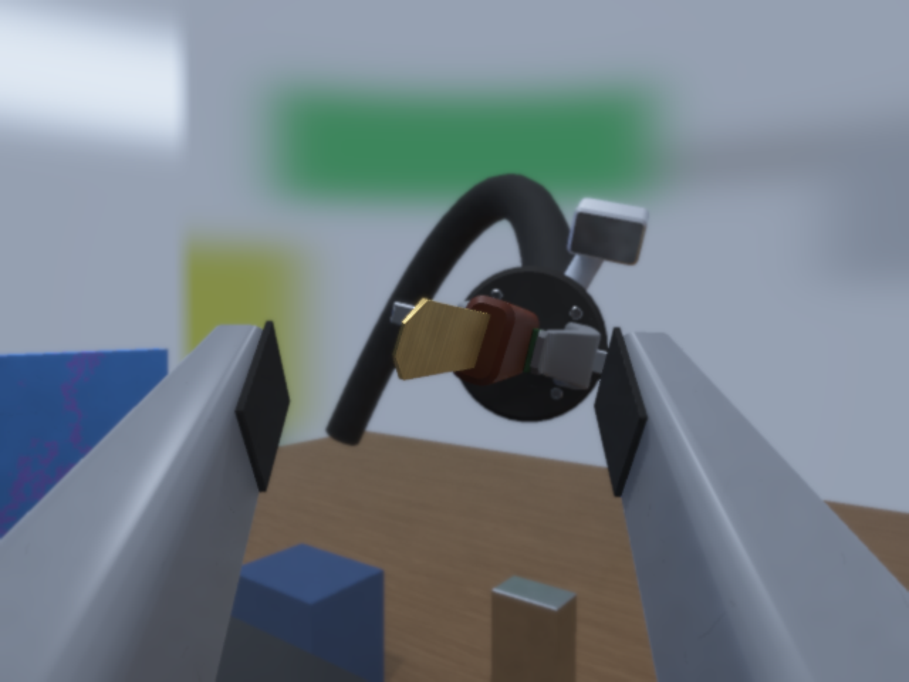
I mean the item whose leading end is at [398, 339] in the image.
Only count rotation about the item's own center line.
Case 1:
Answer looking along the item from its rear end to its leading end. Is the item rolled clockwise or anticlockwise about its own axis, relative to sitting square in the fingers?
Anticlockwise
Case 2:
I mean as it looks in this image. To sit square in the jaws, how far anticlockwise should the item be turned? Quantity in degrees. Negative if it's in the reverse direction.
4
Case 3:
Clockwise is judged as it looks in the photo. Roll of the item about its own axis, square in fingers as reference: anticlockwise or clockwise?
Clockwise
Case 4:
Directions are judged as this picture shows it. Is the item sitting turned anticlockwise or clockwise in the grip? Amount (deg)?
Clockwise, 4 degrees
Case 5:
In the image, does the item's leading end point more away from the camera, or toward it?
Toward
